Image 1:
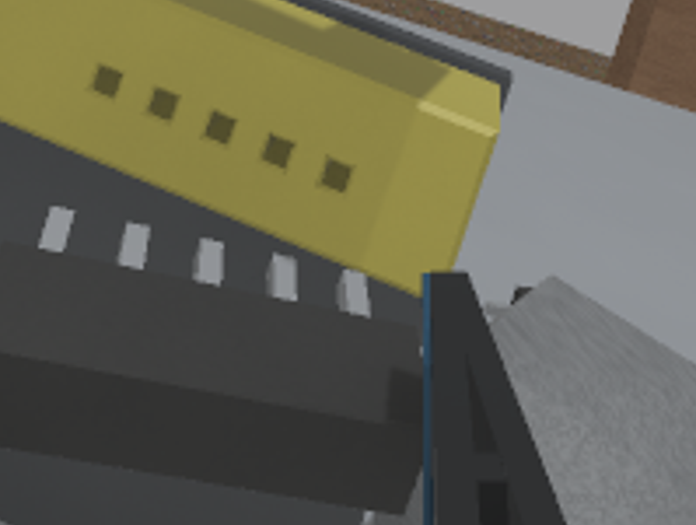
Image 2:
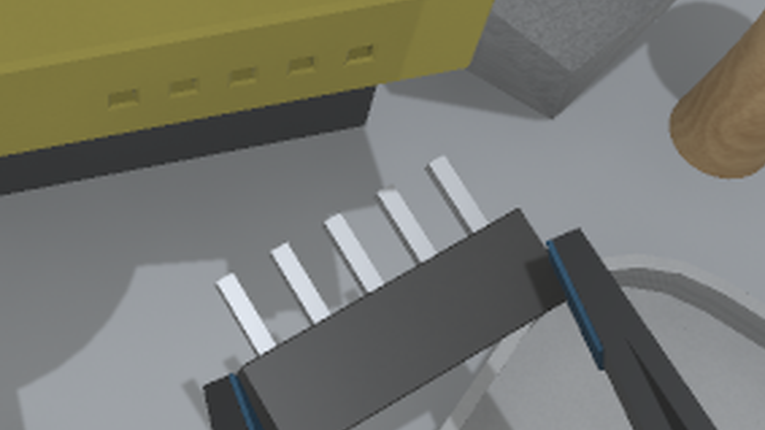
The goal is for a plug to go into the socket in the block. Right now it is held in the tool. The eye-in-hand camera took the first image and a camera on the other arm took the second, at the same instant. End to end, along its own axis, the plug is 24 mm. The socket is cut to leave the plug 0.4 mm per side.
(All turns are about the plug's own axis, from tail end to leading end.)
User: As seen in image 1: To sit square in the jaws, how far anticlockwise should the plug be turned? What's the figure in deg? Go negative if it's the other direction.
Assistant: 19
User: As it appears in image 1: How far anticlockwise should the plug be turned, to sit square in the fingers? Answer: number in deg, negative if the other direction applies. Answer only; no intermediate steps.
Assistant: 19
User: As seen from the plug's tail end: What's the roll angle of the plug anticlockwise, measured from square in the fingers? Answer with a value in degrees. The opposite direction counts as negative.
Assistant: -19
